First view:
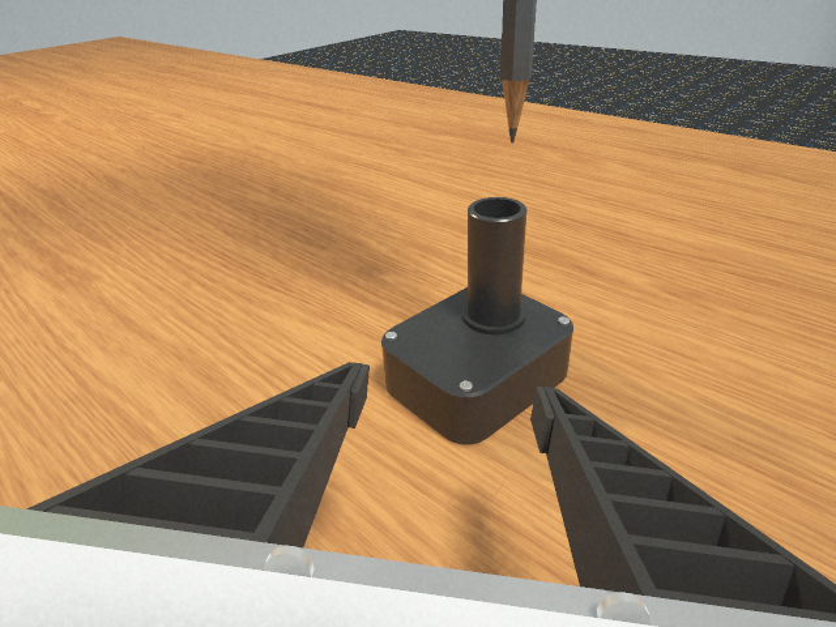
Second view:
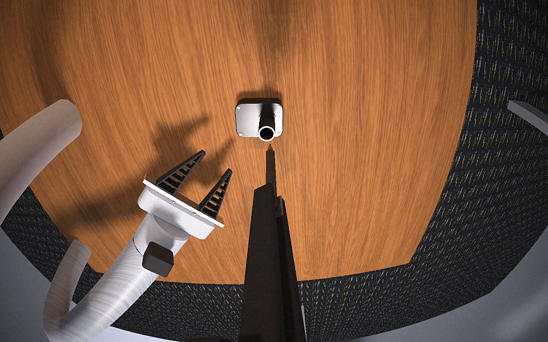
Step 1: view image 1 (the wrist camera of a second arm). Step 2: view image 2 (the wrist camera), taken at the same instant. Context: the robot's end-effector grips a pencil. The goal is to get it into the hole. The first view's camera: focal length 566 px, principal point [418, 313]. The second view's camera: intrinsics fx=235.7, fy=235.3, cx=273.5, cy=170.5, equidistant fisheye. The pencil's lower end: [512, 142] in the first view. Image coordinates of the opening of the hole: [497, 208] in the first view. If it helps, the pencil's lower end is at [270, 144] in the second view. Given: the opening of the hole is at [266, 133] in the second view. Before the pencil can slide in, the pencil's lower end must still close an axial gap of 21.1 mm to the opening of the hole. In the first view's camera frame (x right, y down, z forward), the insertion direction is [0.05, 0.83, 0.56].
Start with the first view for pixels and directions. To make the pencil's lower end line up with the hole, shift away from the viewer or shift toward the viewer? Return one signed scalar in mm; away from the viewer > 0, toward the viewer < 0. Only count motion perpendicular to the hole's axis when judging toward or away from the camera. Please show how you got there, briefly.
The first view: leading end at [512, 142], hole at [497, 208]
The second view: leading end at [270, 144], hole at [266, 133]
Let g be the gap along the axis, d the offset away from the first view's camera, and s the offset to the right in the first view
s ≈ 4.0 mm
In the first view it looks 20.0 mm out along the axis: 0.91 g + 0.41 d = 20.0
In the second view it looks 10.5 mm out along the axis: 0.43 g - 0.62 d + 0.65 s = 10.5
Solving: g = 21.1 mm, d = 1.9 mm
Final answer: -1.9

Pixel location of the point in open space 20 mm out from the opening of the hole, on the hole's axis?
[499, 148]

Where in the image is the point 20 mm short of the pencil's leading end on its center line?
[516, 73]

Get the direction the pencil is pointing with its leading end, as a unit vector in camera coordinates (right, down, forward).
[0.04, 0.83, 0.56]

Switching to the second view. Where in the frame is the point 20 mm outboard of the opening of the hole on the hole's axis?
[266, 142]

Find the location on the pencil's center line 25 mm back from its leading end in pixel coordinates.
[270, 156]

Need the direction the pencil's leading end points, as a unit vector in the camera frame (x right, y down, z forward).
[-0.02, -0.57, 0.82]

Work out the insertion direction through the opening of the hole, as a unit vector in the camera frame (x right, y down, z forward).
[-0.01, -0.57, 0.82]

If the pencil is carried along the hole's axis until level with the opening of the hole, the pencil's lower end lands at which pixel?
[270, 135]

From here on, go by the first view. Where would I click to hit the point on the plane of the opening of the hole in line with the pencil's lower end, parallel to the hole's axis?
[509, 205]

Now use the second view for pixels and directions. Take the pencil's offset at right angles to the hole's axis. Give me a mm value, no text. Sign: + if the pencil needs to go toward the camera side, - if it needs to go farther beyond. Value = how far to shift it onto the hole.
1.7
